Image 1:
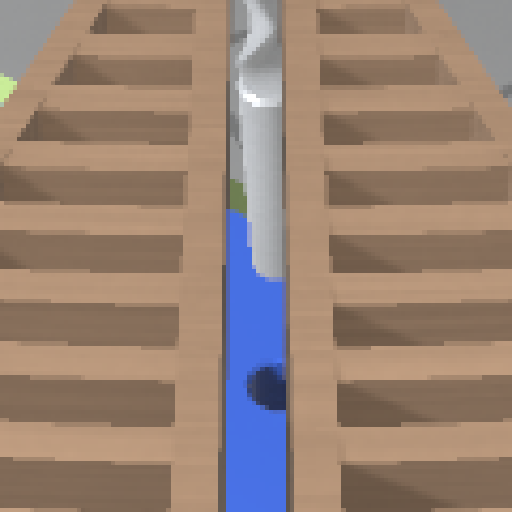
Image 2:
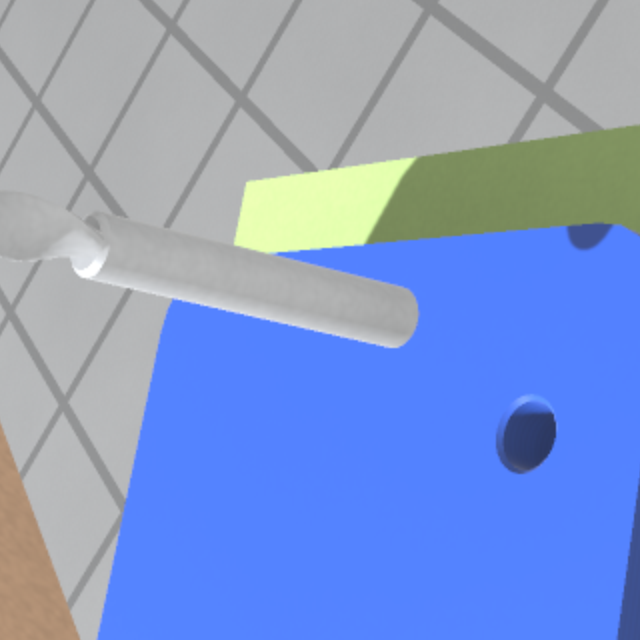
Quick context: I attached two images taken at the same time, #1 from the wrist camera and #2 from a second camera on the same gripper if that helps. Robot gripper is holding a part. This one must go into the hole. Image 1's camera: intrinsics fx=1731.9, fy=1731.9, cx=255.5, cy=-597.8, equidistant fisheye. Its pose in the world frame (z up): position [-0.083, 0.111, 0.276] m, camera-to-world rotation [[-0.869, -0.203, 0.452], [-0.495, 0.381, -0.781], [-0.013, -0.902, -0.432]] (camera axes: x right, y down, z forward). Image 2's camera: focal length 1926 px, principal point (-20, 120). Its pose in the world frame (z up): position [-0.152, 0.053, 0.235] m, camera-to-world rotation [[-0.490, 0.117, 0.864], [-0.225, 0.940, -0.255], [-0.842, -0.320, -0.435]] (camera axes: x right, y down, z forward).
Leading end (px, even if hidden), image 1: (277, 261)
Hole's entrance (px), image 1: (279, 384)
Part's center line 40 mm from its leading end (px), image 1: (263, 19)
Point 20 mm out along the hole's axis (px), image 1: (278, 274)
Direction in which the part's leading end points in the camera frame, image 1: [0.04, 0.85, 0.52]
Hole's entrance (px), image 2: (525, 433)
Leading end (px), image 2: (400, 318)
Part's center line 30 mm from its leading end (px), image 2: (100, 246)
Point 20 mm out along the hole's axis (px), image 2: (339, 369)
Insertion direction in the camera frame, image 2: [0.84, 0.32, 0.43]
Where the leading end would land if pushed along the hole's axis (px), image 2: (504, 356)
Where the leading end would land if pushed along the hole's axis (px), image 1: (278, 325)
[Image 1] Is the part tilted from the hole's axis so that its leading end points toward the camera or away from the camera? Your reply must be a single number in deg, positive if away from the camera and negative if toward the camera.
5.9
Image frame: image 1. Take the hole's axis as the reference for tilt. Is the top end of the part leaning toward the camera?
Yes
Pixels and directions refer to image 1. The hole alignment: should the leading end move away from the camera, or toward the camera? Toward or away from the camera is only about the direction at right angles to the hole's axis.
Toward
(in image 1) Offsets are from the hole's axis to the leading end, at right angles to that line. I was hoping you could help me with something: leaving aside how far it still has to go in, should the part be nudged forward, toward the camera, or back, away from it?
forward
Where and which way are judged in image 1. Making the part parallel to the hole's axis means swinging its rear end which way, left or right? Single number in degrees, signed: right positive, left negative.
1.4
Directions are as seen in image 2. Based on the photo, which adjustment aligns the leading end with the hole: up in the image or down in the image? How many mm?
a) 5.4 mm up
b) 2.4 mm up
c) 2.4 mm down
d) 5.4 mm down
d
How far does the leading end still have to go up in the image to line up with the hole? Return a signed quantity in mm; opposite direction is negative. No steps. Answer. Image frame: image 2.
-5.4
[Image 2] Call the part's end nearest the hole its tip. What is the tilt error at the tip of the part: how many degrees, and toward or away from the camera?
3.0° away from the camera
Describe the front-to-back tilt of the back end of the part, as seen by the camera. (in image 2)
Leaning toward the camera
